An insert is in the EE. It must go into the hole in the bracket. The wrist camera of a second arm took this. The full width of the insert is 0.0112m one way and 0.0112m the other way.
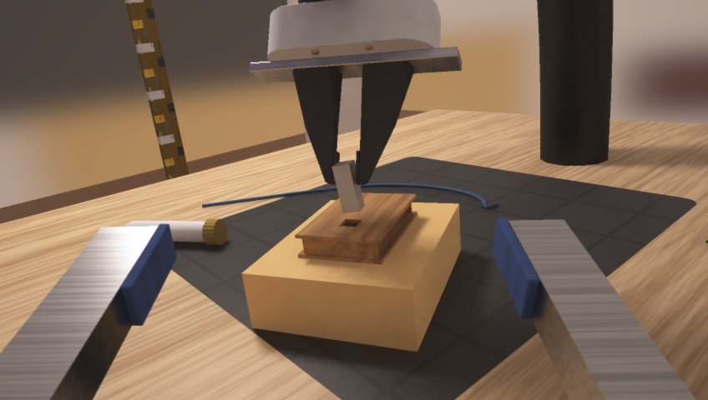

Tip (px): (354, 209)
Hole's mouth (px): (350, 222)
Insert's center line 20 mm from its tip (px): (347, 179)
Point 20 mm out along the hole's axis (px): (346, 193)
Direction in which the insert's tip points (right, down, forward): [0.22, 0.94, 0.27]
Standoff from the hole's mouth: 9 mm
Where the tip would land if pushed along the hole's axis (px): (355, 222)
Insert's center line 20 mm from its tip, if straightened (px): (350, 179)
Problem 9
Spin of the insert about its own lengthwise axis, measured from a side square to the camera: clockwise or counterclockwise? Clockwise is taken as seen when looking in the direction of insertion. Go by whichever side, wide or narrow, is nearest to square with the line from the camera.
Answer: Clockwise
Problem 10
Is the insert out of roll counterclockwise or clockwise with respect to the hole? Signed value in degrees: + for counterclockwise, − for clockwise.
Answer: 4
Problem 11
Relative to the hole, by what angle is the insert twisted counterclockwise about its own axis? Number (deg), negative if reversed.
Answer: 4
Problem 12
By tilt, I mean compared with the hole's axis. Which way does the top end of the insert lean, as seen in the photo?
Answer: Left
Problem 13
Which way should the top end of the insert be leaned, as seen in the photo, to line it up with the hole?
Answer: Right
